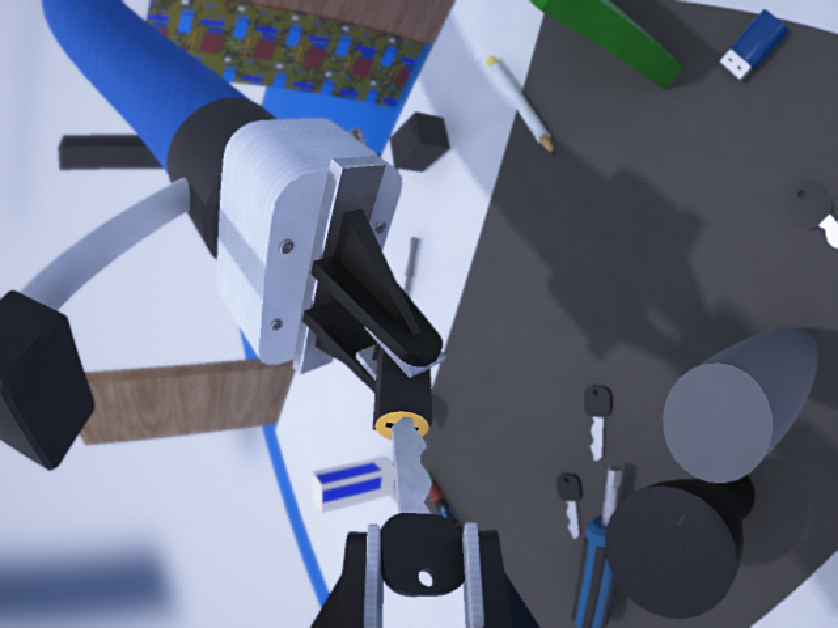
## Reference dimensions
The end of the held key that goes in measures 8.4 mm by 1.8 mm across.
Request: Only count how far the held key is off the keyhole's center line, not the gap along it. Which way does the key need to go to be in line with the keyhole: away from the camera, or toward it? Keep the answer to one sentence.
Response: It needs to go away from the camera.
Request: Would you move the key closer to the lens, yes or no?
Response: No
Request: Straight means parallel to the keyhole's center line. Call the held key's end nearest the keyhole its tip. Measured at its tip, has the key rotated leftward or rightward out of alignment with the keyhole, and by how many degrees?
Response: Leftward, 6°
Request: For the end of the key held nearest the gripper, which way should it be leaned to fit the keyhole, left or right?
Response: left
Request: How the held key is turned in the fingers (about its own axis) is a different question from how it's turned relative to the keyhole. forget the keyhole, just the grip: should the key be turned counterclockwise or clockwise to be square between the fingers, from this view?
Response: counterclockwise
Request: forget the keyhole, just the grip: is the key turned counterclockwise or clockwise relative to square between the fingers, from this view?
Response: clockwise
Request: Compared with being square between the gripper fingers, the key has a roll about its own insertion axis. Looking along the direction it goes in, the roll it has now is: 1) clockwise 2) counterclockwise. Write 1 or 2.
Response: 1
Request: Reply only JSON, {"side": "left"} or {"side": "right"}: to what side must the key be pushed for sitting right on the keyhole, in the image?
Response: {"side": "left"}
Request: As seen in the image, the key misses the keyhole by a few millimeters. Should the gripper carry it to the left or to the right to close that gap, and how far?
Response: To the left, 1.2 mm
